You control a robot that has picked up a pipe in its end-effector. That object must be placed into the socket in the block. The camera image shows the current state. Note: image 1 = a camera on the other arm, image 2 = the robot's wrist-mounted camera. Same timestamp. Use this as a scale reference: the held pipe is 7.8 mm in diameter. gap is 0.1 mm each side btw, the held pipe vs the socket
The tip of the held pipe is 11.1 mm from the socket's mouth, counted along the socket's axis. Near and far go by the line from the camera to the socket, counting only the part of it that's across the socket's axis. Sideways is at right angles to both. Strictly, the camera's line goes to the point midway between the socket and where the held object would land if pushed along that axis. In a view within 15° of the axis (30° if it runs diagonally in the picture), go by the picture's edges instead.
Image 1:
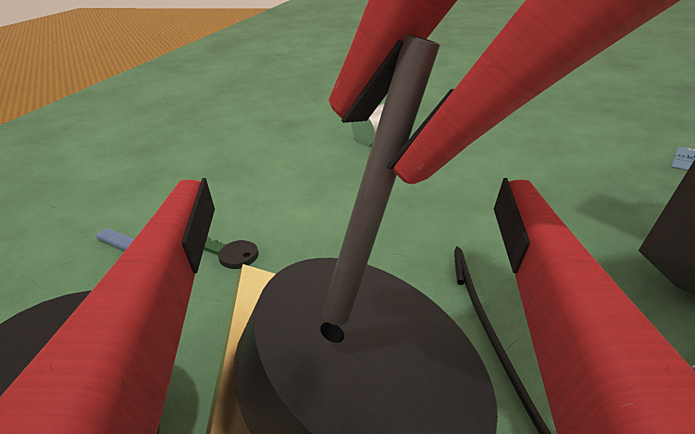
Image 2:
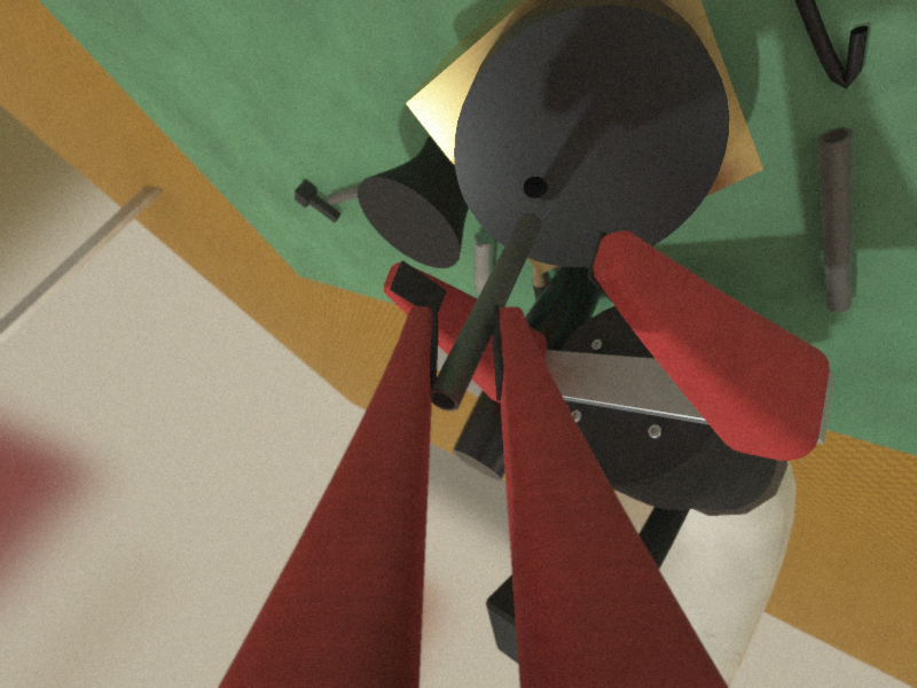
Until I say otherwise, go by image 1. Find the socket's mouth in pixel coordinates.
(332, 332)
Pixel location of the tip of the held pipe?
(335, 315)
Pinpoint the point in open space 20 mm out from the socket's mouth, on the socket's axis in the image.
(360, 285)
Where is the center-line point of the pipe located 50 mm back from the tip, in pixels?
(387, 149)
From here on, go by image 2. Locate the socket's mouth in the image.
(535, 187)
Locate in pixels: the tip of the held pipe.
(530, 223)
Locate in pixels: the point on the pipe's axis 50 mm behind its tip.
(479, 326)
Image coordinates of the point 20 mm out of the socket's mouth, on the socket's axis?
(530, 220)
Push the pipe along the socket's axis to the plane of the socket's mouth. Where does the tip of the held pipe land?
(532, 205)
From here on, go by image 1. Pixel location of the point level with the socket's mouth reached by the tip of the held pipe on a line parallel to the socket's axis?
(319, 341)
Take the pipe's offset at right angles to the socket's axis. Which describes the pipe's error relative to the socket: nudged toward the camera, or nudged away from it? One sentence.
It's nudged toward the camera.
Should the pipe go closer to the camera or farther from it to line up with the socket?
Farther
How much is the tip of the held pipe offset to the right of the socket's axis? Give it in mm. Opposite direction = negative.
-1.7
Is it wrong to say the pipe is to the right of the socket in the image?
Yes
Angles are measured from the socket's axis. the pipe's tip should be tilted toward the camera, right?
no
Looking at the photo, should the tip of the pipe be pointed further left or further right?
It should be pointed further left.
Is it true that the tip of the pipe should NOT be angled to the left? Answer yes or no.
no
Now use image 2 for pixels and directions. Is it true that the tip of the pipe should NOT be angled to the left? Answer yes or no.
no
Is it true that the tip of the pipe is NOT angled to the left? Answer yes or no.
yes
